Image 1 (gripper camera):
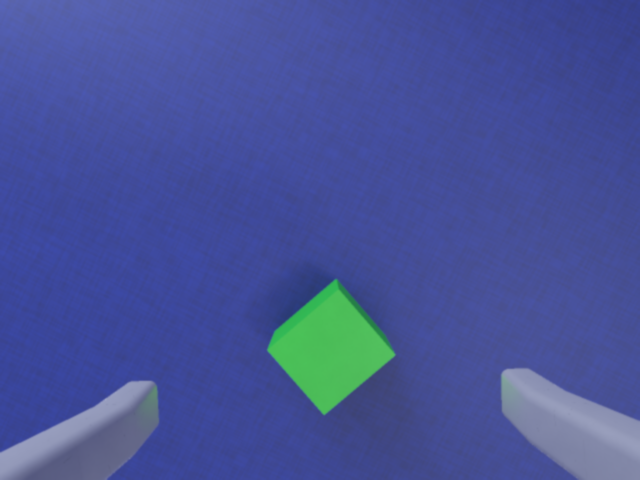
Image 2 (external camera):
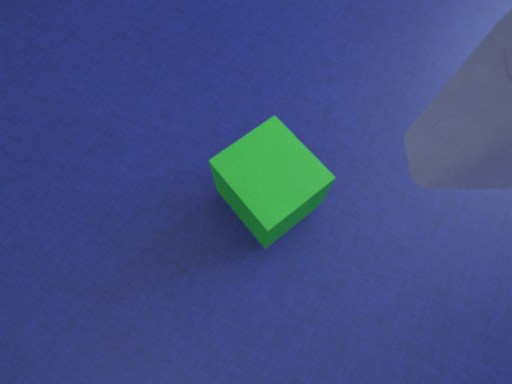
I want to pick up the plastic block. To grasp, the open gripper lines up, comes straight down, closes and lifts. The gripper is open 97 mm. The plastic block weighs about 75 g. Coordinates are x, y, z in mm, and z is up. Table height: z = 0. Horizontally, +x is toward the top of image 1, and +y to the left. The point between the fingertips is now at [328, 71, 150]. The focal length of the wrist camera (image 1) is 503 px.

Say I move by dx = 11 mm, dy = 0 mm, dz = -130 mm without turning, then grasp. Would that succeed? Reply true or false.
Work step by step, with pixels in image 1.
Open fingertips: [236, 293] and [415, 287]
Their height above the table: 20 mm
Way in: clear.
The fingers overlap it by 21 mm from their tips.
They meet a corner or a slope.
That's too steep for friction to hold.
Answer: false

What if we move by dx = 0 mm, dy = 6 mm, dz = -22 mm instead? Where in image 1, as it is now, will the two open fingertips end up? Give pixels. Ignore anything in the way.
[160, 378] and [457, 368]

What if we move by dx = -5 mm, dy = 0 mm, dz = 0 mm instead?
[158, 421] and [501, 410]

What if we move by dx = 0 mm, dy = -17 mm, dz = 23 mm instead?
[196, 441] and [606, 427]

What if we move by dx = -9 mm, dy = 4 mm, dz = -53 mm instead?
[193, 375] and [443, 367]

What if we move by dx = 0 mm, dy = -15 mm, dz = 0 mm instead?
[212, 404] and [556, 393]

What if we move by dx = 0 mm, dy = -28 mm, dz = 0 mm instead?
[255, 404] and [599, 393]

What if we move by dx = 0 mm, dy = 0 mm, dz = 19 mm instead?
[132, 434] and [529, 421]

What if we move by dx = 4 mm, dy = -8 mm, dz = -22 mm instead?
[203, 366] and [501, 356]
